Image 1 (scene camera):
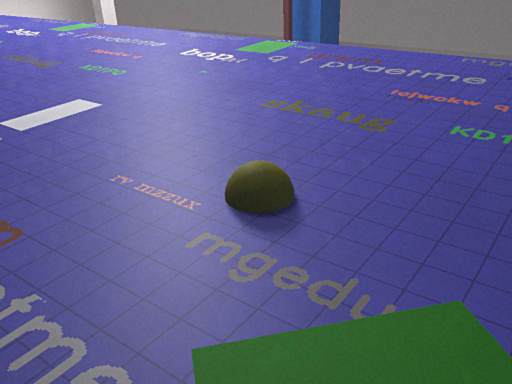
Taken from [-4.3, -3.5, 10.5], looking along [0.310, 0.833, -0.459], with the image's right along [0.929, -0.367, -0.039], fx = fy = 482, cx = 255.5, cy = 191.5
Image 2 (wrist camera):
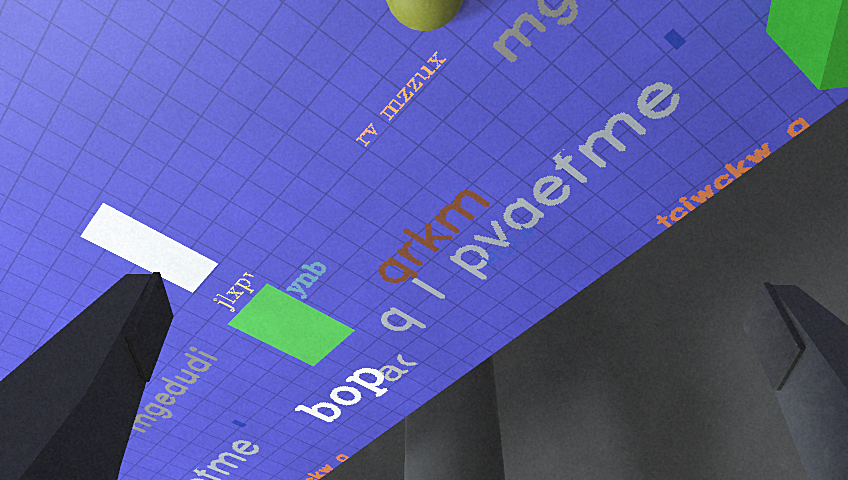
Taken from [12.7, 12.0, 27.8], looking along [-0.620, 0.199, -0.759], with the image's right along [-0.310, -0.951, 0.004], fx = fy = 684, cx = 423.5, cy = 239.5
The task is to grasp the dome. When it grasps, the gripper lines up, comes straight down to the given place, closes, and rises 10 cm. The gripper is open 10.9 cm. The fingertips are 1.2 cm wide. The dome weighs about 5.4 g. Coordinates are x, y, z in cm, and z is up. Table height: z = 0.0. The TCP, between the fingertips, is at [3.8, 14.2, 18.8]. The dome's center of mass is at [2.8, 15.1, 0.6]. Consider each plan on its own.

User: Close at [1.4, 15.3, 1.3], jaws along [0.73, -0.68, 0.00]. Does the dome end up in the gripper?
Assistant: No

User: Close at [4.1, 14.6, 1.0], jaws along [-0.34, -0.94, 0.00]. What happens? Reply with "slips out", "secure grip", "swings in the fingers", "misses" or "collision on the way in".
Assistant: slips out
